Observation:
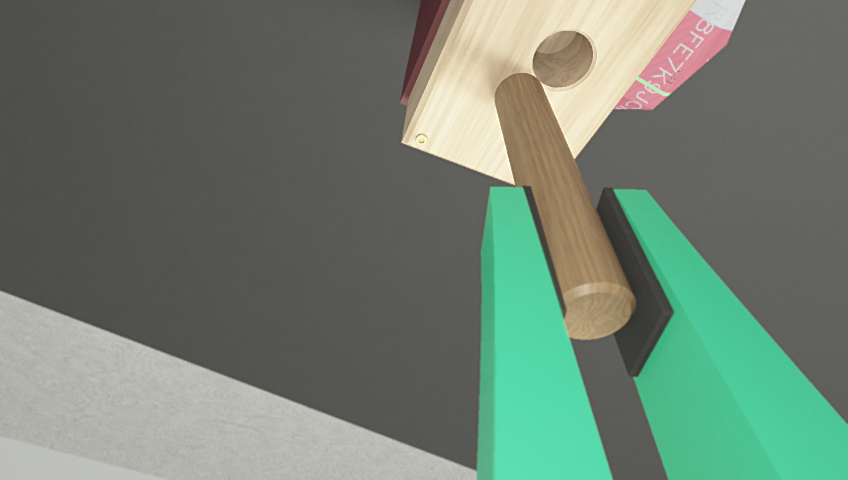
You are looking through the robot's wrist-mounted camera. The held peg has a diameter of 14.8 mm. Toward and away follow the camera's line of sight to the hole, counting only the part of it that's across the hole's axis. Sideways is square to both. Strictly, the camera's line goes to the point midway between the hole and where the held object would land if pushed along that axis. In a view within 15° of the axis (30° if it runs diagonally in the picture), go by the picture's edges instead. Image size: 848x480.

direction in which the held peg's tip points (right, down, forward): [0.00, -0.66, 0.75]
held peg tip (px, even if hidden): [518, 94]
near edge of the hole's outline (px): [557, 33]
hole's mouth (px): [562, 61]
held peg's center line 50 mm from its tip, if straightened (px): [535, 200]
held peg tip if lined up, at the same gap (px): [564, 65]
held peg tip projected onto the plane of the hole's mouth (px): [517, 91]

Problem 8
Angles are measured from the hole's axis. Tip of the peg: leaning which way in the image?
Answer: Left

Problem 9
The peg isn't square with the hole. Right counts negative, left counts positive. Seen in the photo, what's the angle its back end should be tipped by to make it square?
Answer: 4°

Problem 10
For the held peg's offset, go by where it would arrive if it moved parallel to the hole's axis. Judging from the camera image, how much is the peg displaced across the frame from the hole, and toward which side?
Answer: 14.7 mm toward the left

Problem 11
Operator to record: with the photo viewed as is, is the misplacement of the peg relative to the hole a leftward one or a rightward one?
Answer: Leftward

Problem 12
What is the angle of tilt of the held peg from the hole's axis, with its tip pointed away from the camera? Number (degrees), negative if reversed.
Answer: 2

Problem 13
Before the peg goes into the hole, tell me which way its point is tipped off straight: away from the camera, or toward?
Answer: Away
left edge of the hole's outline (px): [533, 71]

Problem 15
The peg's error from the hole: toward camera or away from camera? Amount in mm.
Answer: Away from camera, 4.6 mm.
